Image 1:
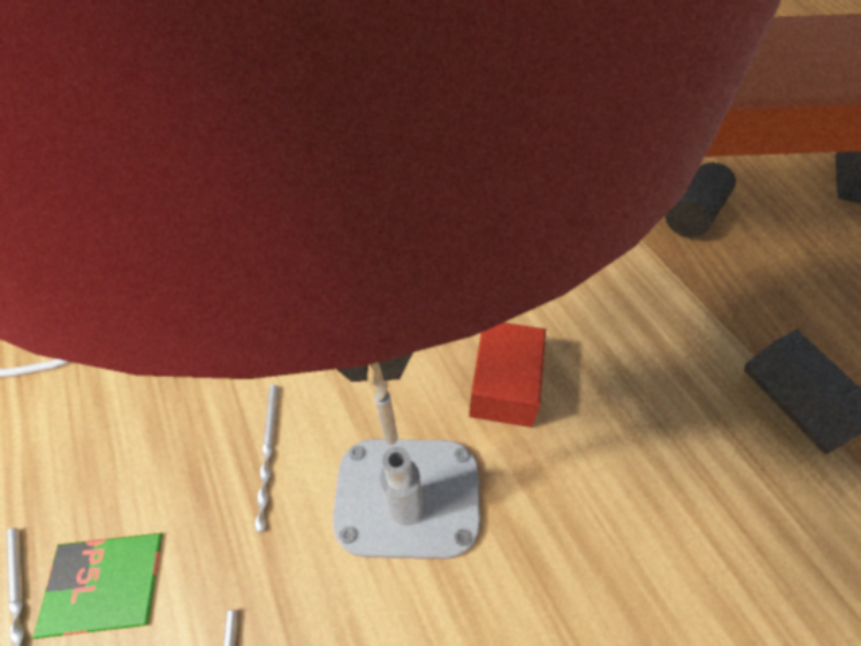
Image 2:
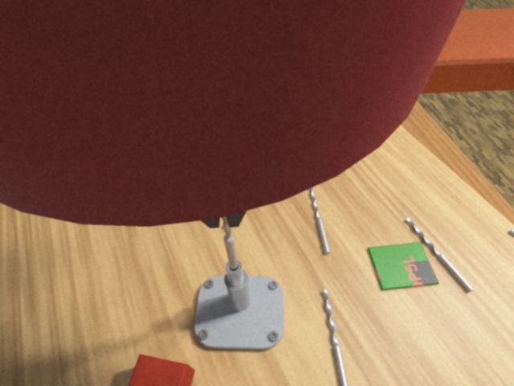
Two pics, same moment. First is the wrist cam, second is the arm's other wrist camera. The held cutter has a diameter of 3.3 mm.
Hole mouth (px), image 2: [233, 266]
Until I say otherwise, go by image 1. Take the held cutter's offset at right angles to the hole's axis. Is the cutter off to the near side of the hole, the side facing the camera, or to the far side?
far
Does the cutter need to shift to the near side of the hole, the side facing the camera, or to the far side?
near
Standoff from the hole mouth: 7 mm
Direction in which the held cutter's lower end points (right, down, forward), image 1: [0.02, 0.55, 0.84]
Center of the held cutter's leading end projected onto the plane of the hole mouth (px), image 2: [235, 272]
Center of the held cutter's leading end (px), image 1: [391, 438]
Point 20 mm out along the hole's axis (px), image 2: [229, 244]
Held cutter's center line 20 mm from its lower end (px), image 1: [383, 402]
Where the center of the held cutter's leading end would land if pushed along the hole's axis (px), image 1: [393, 449]
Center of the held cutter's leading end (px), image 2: [233, 265]
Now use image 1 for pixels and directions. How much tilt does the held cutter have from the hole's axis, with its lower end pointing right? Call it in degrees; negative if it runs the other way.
0
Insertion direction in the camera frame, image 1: [0.02, 0.55, 0.84]
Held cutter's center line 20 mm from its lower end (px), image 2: [229, 241]
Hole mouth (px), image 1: [396, 459]
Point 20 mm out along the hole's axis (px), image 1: [389, 428]
